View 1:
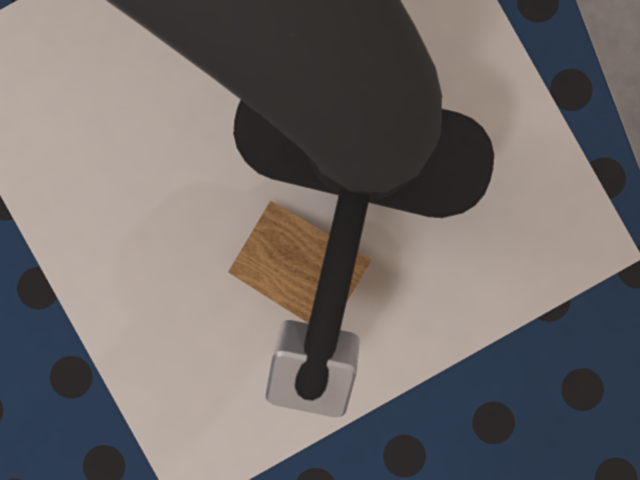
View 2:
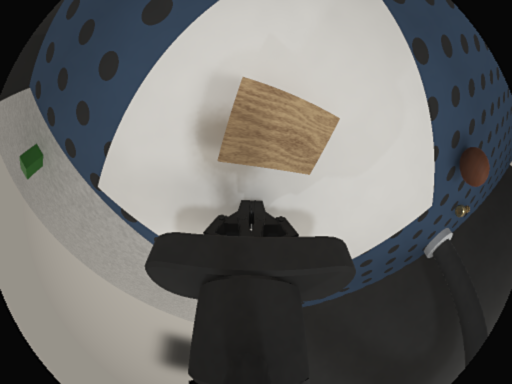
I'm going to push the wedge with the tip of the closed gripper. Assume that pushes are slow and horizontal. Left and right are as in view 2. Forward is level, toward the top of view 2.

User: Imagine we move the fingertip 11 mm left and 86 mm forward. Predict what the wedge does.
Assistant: It slides, and turns clockwise by about 45° (seen from above).

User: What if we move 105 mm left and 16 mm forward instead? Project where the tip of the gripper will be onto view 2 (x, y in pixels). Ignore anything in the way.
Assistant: (143, 194)
